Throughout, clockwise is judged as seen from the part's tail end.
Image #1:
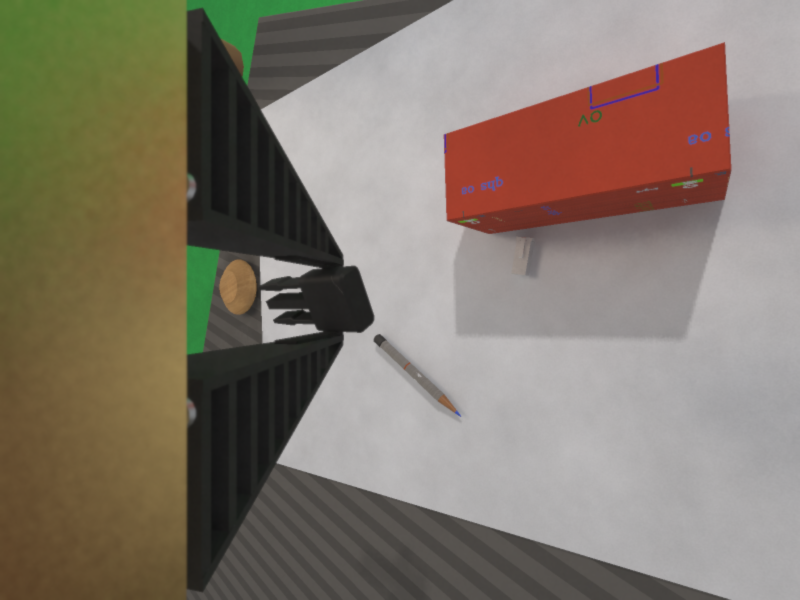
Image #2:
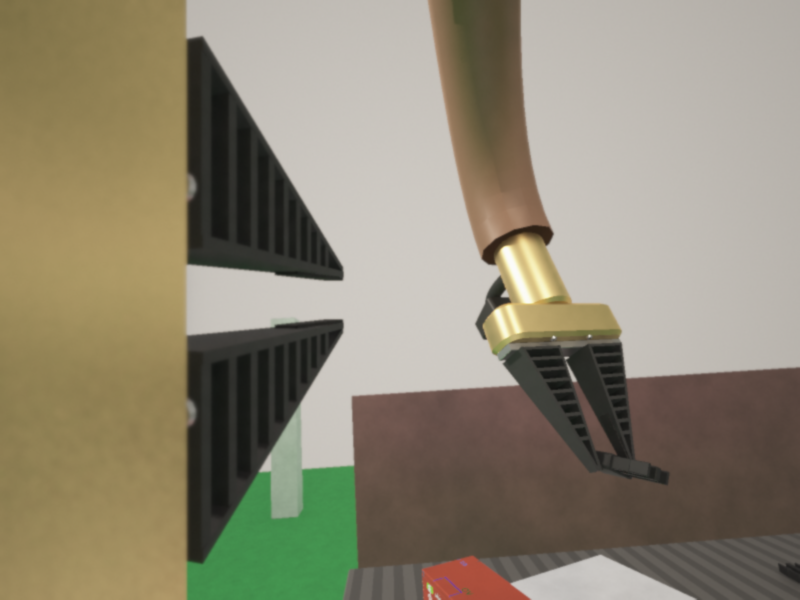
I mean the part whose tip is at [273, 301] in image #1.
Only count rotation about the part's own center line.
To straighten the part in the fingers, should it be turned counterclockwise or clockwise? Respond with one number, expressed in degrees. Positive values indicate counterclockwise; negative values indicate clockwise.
-26
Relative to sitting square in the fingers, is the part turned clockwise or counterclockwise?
counterclockwise
